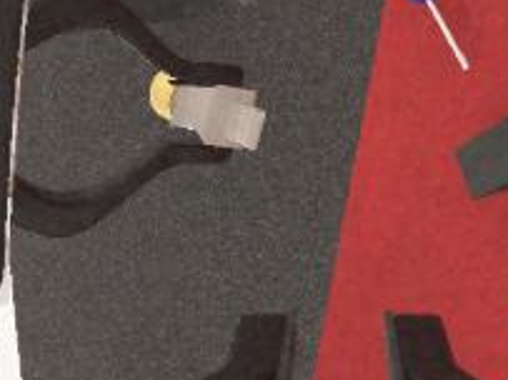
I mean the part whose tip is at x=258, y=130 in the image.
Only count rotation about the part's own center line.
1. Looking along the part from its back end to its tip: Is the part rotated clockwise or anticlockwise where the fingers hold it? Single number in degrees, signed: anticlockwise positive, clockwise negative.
7.3

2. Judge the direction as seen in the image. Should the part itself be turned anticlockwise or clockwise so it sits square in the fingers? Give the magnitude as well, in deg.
Anticlockwise, 7.3°
